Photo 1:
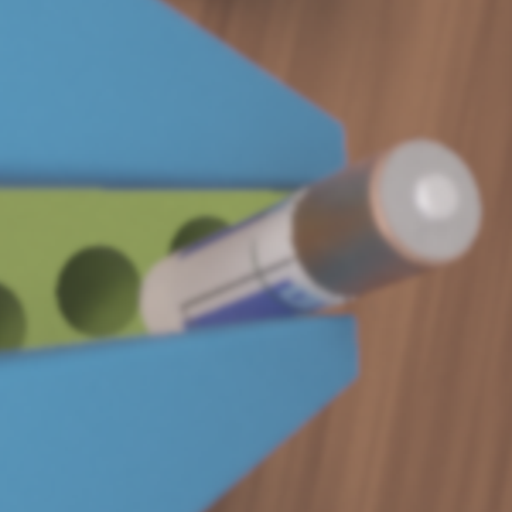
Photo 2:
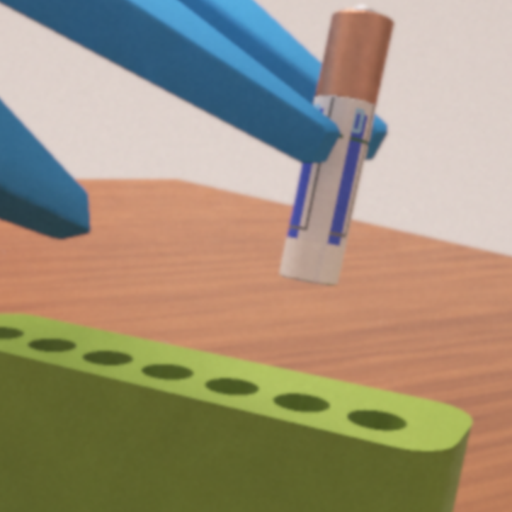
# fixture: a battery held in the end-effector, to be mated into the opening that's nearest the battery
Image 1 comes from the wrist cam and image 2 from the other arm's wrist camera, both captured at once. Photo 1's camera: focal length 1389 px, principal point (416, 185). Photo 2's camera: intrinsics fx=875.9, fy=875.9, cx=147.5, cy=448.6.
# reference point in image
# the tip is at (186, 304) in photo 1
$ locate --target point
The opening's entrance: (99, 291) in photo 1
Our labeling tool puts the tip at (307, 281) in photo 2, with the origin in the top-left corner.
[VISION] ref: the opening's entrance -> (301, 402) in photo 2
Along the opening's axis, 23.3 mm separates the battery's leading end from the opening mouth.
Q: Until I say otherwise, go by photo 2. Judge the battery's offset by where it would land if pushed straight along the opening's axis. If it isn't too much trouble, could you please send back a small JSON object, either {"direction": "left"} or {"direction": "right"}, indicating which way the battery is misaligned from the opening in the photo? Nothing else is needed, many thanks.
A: {"direction": "left"}
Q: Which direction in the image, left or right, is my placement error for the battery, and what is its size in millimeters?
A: Left, 1.6 mm
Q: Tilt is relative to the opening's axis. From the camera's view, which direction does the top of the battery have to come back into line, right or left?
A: Left
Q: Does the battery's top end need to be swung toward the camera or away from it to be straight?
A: The top end needs to be swung toward the camera.
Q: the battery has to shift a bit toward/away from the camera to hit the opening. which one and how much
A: away, 1.1 mm
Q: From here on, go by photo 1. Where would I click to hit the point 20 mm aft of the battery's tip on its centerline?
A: (281, 264)
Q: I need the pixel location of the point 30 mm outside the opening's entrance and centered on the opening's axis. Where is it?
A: (223, 285)
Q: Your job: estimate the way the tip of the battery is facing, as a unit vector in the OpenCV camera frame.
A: [-0.57, 0.26, 0.78]
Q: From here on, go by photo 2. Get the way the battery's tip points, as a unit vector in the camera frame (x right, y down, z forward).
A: [-0.16, 0.95, 0.25]
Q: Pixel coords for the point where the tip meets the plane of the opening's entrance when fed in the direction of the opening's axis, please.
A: (292, 403)
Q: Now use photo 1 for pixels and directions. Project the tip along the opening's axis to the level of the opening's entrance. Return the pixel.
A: (93, 306)
